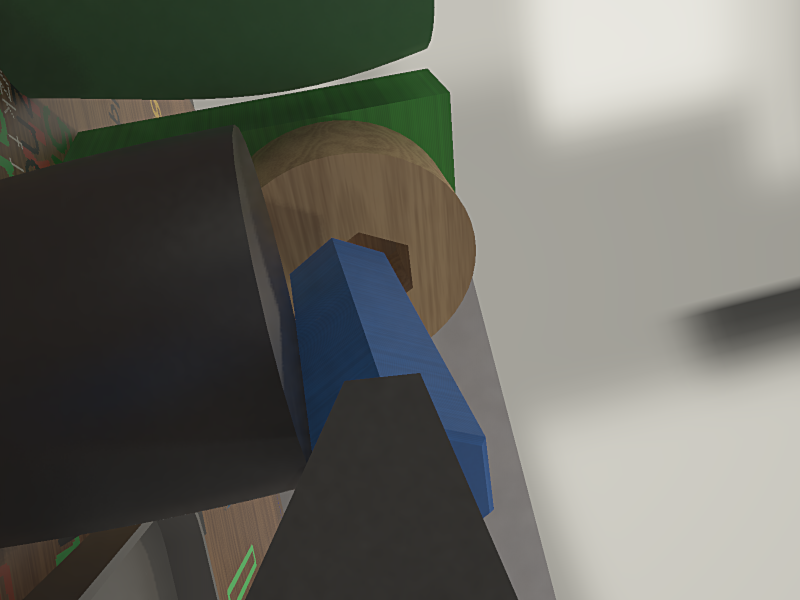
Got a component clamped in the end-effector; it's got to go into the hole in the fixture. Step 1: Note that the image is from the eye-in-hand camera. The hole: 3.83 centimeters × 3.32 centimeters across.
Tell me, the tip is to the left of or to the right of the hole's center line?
left

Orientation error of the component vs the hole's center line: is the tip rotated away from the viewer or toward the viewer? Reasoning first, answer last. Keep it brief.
If it were straight, the component would be seen about 36° from end-on
It's seen about 24° from end-on
Its rear end leans 36 - 24 = 12° toward the viewer, so its tip points away from the viewer
=> away

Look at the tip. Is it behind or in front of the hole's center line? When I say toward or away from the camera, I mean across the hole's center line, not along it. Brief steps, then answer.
Tip at [342, 286], hole at [366, 277]
Gap along the axis ≈ 22.9 mm
Pushed straight in, it lands at [331, 248]
Its miss has a component of 37.1 px toward the viewer
Scale that way ≈ 2.35 px/mm
Offset = 37.1 / 2.35 = 15.8 mm
=> in front
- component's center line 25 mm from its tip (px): [353, 321]
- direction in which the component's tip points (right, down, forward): [-0.22, -0.40, 0.89]
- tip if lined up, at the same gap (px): [379, 315]
